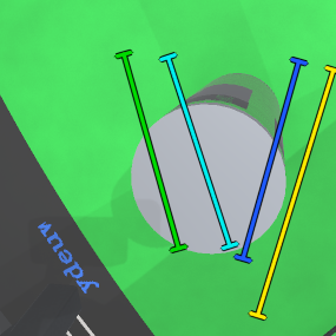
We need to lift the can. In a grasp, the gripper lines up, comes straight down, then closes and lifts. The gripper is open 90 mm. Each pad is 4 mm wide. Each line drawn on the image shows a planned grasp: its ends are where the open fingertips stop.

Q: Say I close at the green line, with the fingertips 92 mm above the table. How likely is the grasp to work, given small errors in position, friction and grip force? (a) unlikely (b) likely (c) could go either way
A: a
